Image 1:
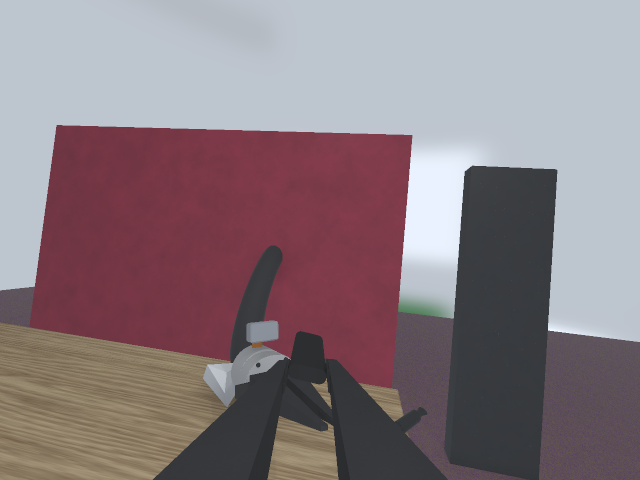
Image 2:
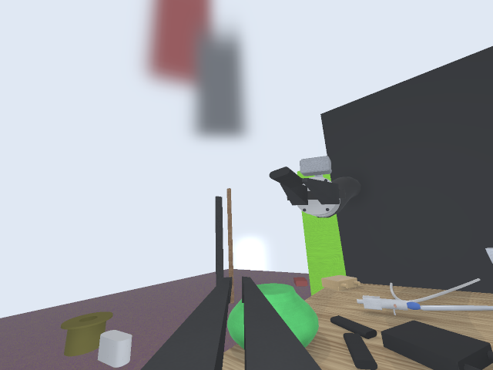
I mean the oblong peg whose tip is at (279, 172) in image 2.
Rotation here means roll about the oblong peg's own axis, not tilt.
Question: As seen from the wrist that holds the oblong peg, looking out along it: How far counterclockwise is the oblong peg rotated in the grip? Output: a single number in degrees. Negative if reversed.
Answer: -14
